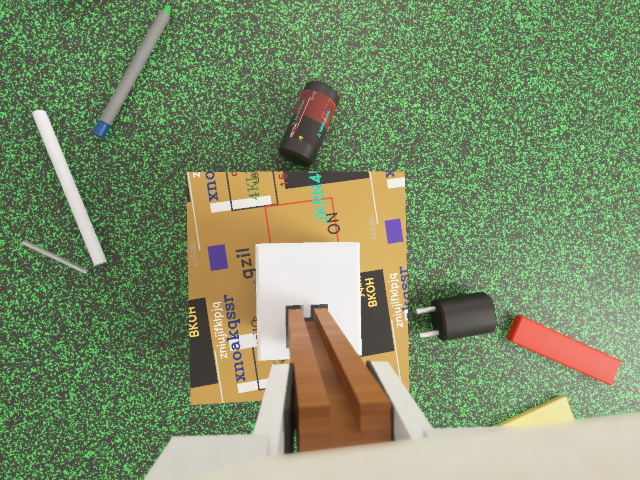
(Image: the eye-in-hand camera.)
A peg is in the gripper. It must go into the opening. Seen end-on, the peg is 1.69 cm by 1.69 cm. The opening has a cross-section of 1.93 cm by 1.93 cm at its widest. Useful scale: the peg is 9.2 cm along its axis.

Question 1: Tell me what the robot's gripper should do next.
It's lined up and straight, so slide it straight in.
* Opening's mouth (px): [307, 326]
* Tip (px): [307, 328]
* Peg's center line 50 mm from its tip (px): [320, 368]
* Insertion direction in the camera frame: [-0.10, 0.00, 1.00]
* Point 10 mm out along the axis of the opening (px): [309, 331]
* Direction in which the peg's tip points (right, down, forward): [-0.09, 0.00, 1.00]

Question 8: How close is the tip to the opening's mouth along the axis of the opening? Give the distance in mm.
Can't tell exactly from nearly end-on: roughly 0 to 6 mm. A look from the side would settle it.
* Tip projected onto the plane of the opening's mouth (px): [307, 326]
